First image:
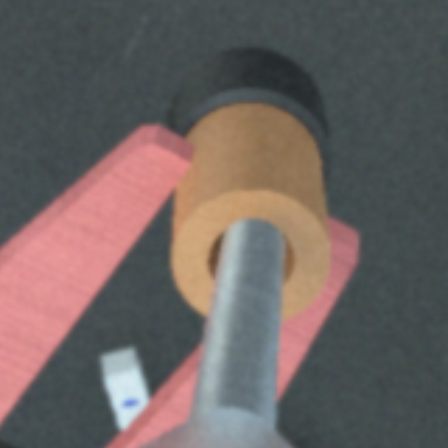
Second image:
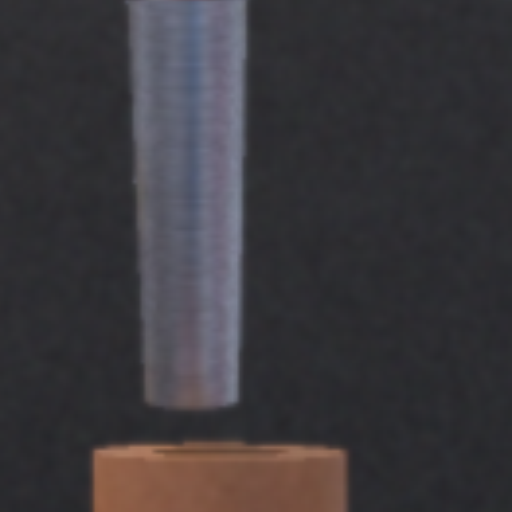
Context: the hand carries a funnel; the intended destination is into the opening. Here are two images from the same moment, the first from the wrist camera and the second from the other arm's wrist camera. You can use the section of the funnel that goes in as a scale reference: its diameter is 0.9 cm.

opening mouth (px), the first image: [251, 261]
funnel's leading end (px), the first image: [254, 243]
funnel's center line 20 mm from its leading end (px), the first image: [238, 364]
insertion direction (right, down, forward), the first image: [0.00, -0.66, 0.76]
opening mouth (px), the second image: [219, 451]
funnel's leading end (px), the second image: [191, 399]
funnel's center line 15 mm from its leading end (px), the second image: [189, 206]
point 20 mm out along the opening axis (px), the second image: [219, 186]
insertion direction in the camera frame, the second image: [0.00, 1.00, -0.09]
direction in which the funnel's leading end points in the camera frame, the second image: [0.01, 1.00, 0.09]
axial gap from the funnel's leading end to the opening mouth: 3.8 mm
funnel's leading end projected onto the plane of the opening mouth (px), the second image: [191, 448]
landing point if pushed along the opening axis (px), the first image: [253, 227]
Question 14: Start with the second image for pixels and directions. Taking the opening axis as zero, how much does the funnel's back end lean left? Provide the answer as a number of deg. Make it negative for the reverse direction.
+1
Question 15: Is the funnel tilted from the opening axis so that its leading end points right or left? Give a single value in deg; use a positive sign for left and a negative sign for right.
-1
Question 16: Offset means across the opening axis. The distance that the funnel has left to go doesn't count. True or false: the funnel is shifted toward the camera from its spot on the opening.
False
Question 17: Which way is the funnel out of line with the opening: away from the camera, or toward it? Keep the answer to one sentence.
It is out of line away from the camera.
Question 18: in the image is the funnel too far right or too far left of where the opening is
too far left
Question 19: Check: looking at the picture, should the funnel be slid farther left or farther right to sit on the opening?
Farther right
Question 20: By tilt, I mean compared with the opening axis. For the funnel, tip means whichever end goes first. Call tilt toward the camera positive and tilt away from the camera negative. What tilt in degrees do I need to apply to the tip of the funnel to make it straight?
+10°
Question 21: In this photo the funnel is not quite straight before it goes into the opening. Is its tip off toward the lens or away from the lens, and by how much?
Away from the lens, 10°
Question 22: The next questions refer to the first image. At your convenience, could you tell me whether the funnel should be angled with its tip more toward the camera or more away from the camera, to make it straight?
Away
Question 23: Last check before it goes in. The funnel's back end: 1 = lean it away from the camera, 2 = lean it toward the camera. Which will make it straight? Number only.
2
